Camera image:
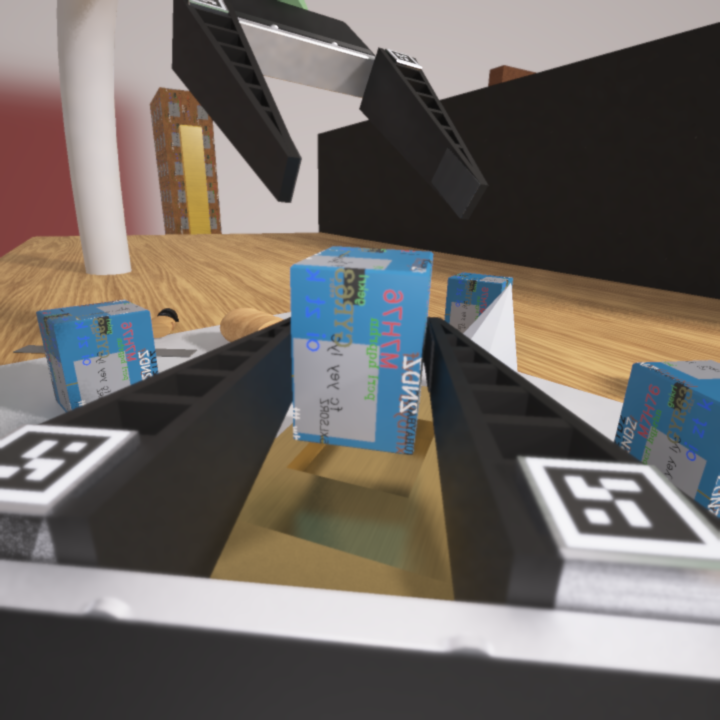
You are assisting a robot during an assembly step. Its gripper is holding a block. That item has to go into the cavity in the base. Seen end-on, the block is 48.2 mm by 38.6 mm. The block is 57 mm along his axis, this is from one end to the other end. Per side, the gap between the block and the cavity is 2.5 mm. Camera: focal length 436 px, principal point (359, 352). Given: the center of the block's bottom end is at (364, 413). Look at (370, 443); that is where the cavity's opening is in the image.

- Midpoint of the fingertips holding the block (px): (369, 336)
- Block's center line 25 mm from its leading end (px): (367, 350)
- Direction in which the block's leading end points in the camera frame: [-0.03, 0.94, 0.34]
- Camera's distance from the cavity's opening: 17.1 cm
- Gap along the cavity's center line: 14 mm
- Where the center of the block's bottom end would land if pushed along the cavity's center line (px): (363, 446)
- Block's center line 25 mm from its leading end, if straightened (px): (366, 349)

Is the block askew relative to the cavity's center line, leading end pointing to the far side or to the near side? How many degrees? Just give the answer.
1° to the far side

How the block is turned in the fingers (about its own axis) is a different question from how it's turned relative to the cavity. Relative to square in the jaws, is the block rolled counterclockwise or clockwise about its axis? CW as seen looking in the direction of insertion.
Clockwise

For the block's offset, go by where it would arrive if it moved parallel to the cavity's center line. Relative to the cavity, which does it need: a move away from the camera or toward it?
away

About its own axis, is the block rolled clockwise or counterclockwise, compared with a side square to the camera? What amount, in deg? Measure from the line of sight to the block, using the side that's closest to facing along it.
9° clockwise

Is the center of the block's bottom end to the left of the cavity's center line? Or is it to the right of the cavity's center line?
Left

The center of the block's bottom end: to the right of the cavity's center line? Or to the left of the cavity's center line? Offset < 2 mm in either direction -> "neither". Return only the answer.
Left

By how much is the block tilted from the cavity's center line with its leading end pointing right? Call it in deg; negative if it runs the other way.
-1

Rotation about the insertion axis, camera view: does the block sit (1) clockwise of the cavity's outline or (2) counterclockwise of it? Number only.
2

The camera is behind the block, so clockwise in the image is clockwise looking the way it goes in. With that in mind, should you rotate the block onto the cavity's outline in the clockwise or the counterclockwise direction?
Rotate it in the clockwise direction.
